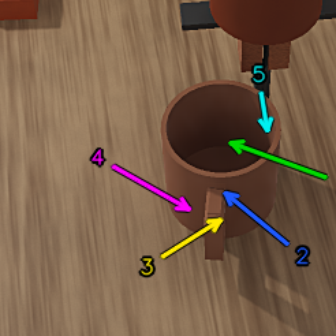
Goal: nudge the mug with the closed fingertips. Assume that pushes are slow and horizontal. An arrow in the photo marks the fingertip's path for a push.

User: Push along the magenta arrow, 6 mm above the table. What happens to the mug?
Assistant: It slides, and turns counterclockwise by about 20° (seen from above).

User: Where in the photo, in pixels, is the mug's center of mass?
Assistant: [220, 172]

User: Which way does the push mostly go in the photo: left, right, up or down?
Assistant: right

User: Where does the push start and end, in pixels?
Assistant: From [113, 166] to [188, 209]
